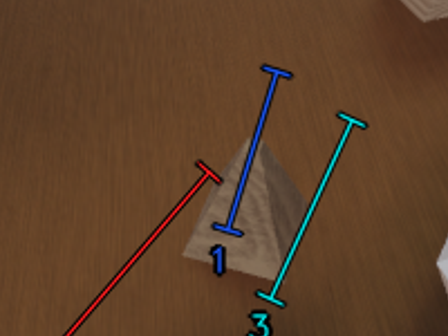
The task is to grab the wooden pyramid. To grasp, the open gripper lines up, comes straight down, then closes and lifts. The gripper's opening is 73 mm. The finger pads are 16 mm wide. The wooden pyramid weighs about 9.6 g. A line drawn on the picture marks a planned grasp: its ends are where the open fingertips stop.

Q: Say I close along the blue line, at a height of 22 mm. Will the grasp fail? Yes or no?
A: No
